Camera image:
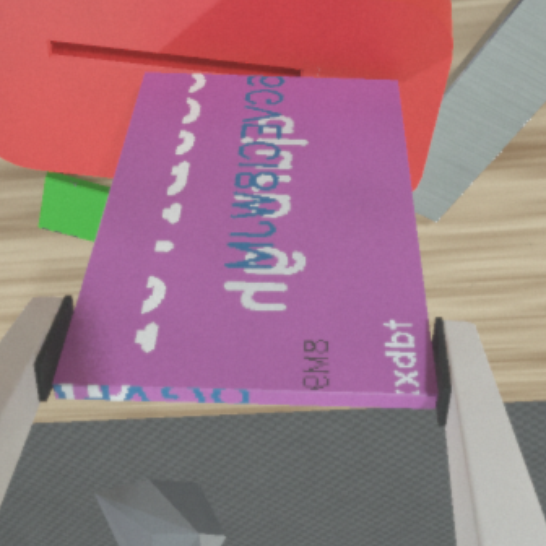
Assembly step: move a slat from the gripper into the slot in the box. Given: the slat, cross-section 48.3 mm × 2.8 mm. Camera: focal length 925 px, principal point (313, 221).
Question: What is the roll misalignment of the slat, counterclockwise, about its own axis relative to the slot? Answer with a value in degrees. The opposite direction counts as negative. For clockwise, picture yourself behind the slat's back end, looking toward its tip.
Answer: 4
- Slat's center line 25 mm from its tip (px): (265, 156)
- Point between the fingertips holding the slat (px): (253, 323)
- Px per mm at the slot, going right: 5.2

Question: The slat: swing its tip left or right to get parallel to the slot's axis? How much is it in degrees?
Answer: 1° right
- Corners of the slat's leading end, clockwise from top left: (145, 71), (397, 79), (396, 92), (146, 84)
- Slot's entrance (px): (175, 63)
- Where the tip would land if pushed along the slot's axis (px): (273, 70)
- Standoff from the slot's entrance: 3 mm
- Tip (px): (271, 82)

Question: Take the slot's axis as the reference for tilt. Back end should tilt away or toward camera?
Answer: away

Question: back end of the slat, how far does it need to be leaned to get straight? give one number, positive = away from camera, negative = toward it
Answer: +11°
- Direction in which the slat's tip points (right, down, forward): [0.01, -0.62, 0.78]
